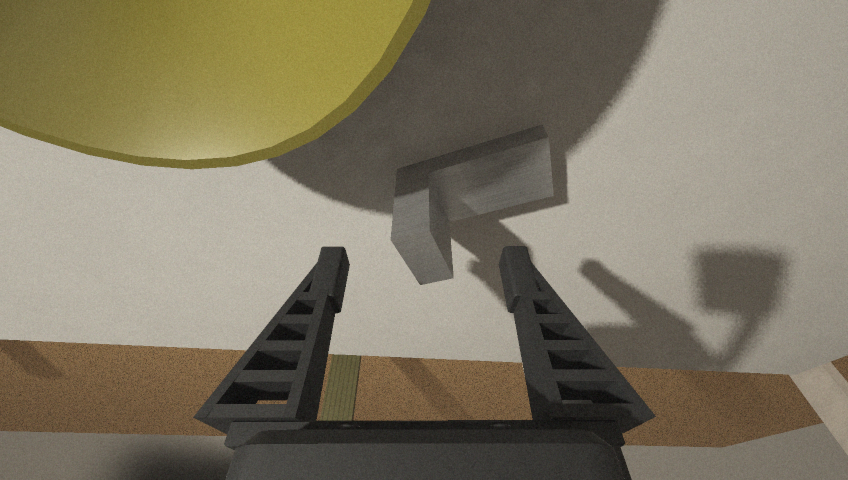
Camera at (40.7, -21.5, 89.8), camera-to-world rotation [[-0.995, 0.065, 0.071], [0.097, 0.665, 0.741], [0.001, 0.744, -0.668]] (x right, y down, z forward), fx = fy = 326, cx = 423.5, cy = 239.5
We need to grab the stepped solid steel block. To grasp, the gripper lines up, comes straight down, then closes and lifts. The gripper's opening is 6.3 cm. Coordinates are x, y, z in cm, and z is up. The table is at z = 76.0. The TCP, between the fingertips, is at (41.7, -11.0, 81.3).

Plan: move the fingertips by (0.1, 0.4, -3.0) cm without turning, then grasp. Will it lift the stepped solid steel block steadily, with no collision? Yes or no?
Yes

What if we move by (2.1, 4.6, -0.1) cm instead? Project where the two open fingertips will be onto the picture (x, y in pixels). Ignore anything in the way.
(333, 310) and (453, 310)

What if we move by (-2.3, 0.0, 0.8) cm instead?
(403, 268) and (564, 267)
